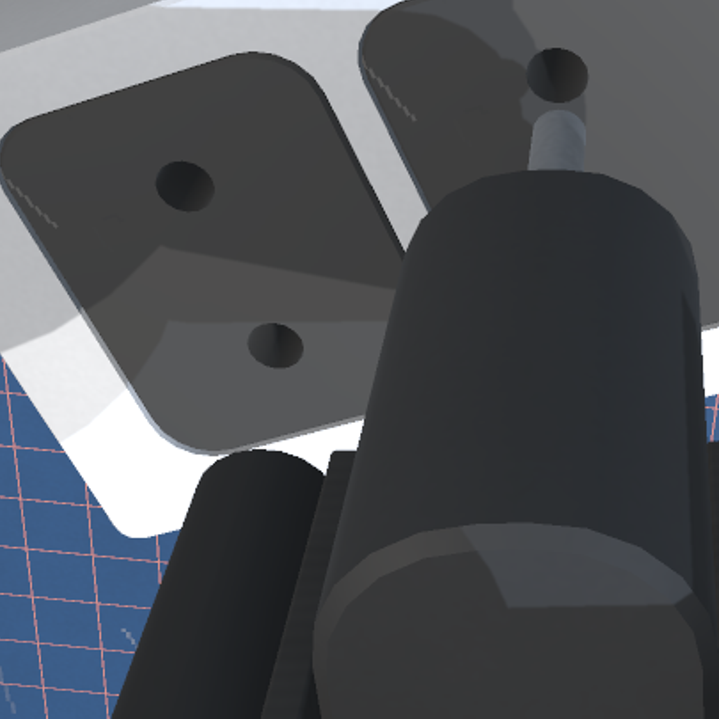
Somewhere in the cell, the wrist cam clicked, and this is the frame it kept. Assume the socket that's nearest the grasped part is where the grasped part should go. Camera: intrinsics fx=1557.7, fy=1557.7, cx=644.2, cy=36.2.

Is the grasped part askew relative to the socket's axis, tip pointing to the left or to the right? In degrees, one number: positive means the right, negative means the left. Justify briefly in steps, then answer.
Tip at (565, 228)
30 mm back along its center line: (545, 472)
If it were straight, that would be at (526, 477)
The difference has a component of 18.4 px to the right
At about 14.84 px/mm, that's 18.4 / 14.84 = 1.2 mm
Its back end leans asin(1.2 / 30) = 2° that way, so its tip points to the left
=> -2
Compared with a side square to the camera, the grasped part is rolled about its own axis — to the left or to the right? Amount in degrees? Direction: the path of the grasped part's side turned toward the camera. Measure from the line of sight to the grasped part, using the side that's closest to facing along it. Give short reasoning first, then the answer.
Across its tip, its midline runs from (541, 228) to (590, 227)
Square to the camera, that would run from (541, 226) to (590, 229)
So it's rolled about 7° to the left
=> 7° left
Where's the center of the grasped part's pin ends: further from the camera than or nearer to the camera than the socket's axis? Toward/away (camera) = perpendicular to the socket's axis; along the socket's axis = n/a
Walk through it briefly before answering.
Tip at (565, 228), socket at (595, 164)
Gap along the axis ≈ 8.8 mm
Pushed straight in, it lands at (574, 173)
Its miss has a component of 11.5 px further from the camera
Scale that way ≈ 9.51 px/mm
Offset = 11.5 / 9.51 = 1.2 mm
=> Further
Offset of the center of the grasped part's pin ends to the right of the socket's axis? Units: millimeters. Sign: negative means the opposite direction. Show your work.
Tip at (565, 228), socket at (595, 164)
Gap along the axis ≈ 8.8 mm
Pushed straight in, it lands at (574, 173)
Its miss has a component of 19.5 px to the left
Scale that way ≈ 11.18 px/mm
Offset = 19.5 / 11.18 = 1.7 mm
=> -1.7
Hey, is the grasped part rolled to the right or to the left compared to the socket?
Right
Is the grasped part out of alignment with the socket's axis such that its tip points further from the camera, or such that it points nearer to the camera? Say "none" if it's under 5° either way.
none
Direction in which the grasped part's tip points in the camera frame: [0.00, -0.44, 0.90]
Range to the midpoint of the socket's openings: 14.0 cm
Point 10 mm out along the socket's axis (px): (586, 227)
